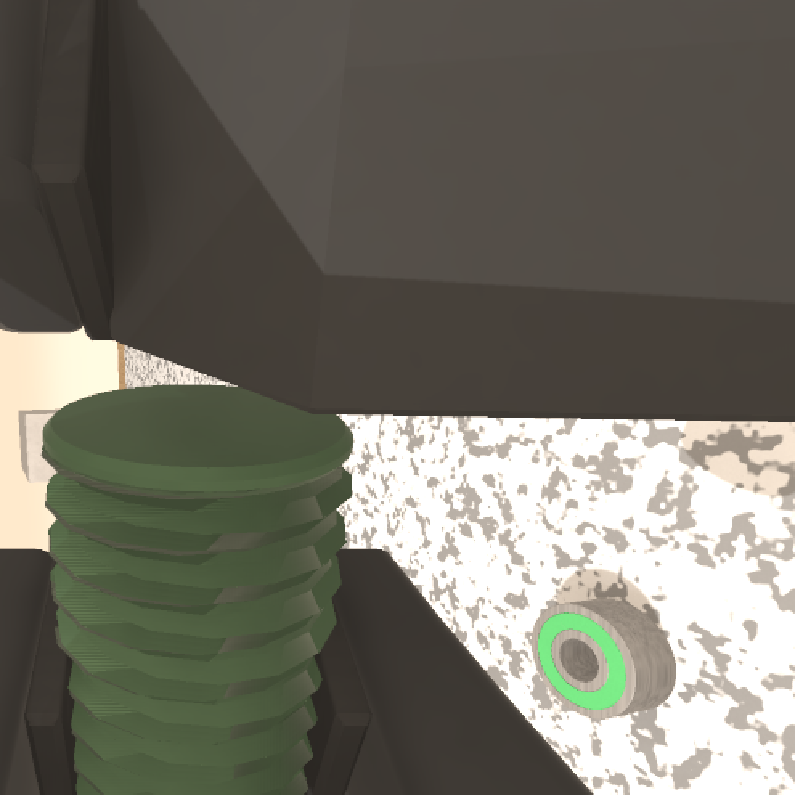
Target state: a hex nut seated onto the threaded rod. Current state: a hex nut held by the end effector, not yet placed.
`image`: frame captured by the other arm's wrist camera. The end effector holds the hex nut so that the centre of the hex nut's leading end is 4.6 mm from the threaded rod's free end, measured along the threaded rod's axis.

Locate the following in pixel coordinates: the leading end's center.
[420, 345]

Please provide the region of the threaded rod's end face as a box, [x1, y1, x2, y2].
[50, 384, 344, 467]

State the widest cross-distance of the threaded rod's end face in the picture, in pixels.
294 px

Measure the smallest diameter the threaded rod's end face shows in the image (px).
83 px

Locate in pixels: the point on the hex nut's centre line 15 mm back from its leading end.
[469, 42]

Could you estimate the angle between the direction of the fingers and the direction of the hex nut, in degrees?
36 degrees

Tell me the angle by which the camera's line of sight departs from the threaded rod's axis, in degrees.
74 degrees

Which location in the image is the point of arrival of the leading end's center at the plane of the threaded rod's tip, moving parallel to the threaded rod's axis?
[407, 419]

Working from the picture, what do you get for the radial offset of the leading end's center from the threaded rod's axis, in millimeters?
13.2 mm
